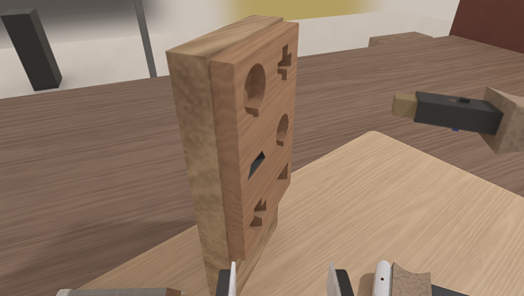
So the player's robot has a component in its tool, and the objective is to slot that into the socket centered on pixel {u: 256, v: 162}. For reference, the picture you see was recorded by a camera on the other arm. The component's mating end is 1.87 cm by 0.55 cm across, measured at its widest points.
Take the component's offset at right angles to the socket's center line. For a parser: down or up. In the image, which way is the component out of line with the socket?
up
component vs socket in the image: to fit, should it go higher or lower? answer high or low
low
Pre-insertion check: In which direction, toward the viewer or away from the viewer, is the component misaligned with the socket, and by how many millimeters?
Toward the viewer, 22 mm
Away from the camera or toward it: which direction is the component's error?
Toward the camera.
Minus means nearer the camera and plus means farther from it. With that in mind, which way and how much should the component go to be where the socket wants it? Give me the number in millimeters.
+22 mm
